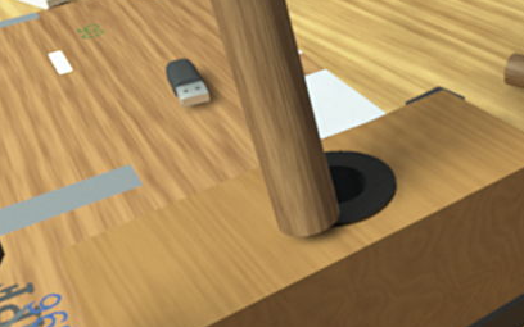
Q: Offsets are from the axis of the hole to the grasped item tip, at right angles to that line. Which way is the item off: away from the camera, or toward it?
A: toward
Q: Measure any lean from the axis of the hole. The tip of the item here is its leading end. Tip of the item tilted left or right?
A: Right
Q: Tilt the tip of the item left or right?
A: Left
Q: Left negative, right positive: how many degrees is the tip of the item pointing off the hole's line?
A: 7°
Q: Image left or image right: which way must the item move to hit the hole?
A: Image right
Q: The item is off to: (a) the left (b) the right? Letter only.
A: a
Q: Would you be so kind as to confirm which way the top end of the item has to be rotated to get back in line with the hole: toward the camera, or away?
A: Toward
